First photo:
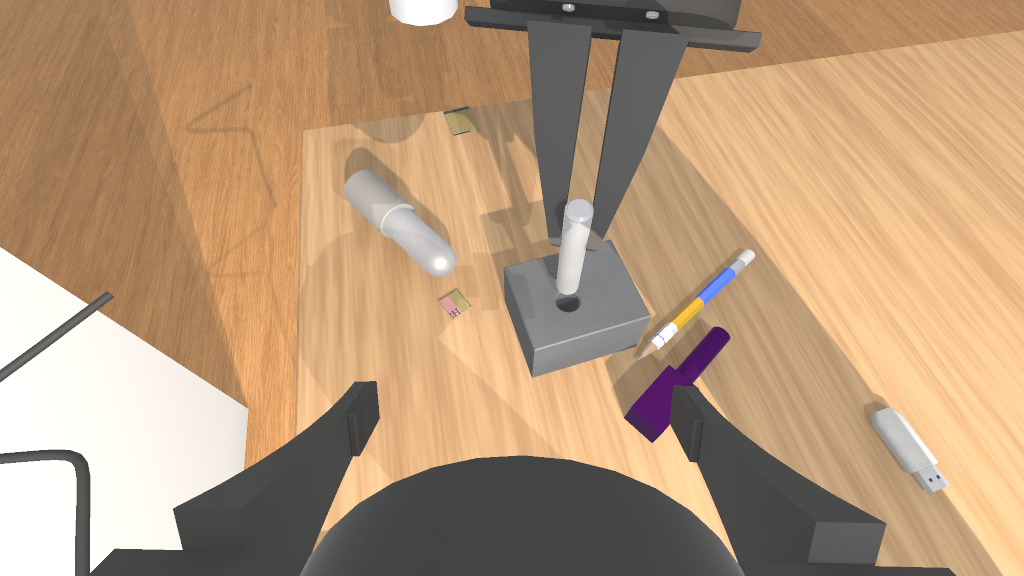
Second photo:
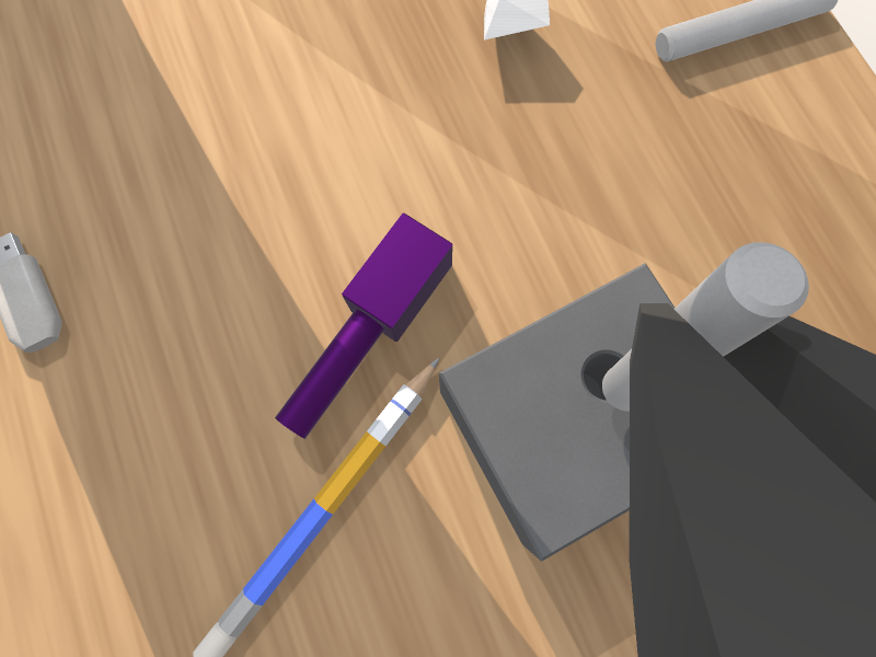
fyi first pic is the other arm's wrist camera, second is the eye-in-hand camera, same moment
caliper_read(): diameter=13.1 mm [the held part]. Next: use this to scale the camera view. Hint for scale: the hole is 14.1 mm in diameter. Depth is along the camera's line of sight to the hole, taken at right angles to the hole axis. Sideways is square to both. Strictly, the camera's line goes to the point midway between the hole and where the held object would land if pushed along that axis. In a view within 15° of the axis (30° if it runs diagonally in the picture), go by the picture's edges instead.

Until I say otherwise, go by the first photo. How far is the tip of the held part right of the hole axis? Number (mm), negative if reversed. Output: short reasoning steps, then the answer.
Leading end at (567,285), hole at (567,300)
Gap along the axis ≈ 8.5 mm
Pushed straight in, it lands at (565,293)
Its miss has a component of 3.4 px left
Scale that way ≈ 1.66 px/mm
Offset = 3.4 / 1.66 = 2.0 mm
Answer: -2.0
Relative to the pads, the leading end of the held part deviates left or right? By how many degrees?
0 degrees
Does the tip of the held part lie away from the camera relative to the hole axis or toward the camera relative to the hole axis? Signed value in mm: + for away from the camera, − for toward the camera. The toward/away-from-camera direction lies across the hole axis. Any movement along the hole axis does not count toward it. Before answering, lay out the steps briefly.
The first photo: leading end at (567,285), hole at (567,300)
The second photo: leading end at (624,389), hole at (608,376)
Let g be the gap along the axis, d the offset away from the first photo's camera, and s the offset to the right in the first photo
s ≈ -2.0 mm
In the first photo it looks 8.6 mm out along the axis: 0.51 g + 0.86 d + 0.01 s = 8.6
In the second photo it looks 1.7 mm out along the axis: 0.31 g - 0.51 d - 0.8 s = 1.7
Solving: g = 8.5 mm, d = 5.0 mm
Answer: 5.0
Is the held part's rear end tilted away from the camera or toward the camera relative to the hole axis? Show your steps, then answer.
Leading end at (567,285)
50 mm back along its center line: (574,240)
If it were straight, that would be at (576,234)
The difference has a component of 6.9 px toward the camera
At about 1.58 px/mm, that's 6.9 / 1.58 = 4.4 mm
Its rear end leans asin(4.4 / 50) = 5° that way, so its leading end points away from the camera
Answer: toward
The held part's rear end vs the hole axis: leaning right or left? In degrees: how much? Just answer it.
left, 1 degree
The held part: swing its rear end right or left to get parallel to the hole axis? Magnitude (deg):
right, 1 degree
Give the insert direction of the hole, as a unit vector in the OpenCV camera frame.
[0.00, 0.52, 0.85]
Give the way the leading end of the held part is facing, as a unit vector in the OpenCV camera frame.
[0.03, 0.45, 0.89]
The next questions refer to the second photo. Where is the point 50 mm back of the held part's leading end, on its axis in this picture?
(698,332)
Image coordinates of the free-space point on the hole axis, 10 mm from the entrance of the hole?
(617,370)
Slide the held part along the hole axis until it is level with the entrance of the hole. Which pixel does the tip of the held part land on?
(615,393)
